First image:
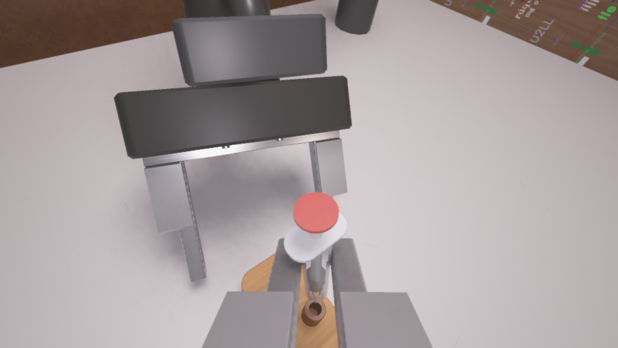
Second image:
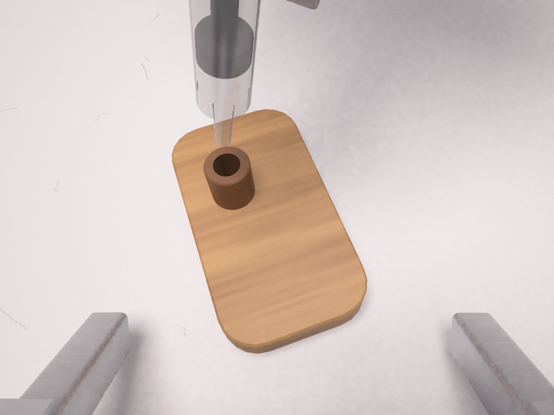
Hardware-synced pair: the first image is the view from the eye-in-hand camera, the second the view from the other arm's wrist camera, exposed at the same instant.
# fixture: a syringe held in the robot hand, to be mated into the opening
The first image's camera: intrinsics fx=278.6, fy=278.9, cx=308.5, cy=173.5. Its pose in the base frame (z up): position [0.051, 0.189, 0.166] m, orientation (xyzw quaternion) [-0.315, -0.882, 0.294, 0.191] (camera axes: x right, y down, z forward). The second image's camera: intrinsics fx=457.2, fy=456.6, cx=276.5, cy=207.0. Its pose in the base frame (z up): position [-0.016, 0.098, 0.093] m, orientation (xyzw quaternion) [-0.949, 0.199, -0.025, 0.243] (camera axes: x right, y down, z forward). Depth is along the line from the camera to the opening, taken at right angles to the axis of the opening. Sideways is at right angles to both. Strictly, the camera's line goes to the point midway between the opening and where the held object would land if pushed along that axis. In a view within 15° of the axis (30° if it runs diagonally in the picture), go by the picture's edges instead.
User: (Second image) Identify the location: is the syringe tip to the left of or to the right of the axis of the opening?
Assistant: Right
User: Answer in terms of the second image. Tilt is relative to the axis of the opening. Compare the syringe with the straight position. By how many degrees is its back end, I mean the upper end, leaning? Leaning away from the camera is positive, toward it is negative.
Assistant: -6°
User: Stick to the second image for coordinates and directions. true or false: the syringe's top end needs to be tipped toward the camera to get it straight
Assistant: false
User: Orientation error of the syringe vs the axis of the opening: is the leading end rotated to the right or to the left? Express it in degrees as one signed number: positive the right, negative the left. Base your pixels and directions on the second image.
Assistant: -8
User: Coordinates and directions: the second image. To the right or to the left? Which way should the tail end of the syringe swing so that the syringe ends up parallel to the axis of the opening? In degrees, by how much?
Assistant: 8° left
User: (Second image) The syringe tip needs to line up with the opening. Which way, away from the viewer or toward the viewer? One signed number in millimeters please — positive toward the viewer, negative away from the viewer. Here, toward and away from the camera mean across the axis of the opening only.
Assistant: -2.2
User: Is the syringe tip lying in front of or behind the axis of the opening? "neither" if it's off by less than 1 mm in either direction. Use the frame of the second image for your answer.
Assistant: In front
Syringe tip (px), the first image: (316, 299)
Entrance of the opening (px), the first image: (315, 308)
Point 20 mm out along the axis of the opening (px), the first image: (321, 299)
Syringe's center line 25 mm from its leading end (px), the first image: (316, 284)
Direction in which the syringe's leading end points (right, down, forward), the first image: [0.02, 0.65, 0.76]
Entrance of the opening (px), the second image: (226, 164)
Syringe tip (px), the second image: (223, 139)
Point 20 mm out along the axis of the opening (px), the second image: (215, 121)
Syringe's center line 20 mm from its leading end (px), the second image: (223, 91)
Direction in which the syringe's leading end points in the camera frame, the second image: [-0.11, 0.42, 0.90]
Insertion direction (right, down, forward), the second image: [0.05, 0.47, 0.88]
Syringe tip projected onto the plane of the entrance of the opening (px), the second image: (230, 170)
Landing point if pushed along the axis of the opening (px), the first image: (312, 306)
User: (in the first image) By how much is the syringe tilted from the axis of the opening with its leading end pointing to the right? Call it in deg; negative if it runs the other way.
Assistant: 8
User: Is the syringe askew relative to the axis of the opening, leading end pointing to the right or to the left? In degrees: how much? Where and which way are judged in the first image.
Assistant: 8° right
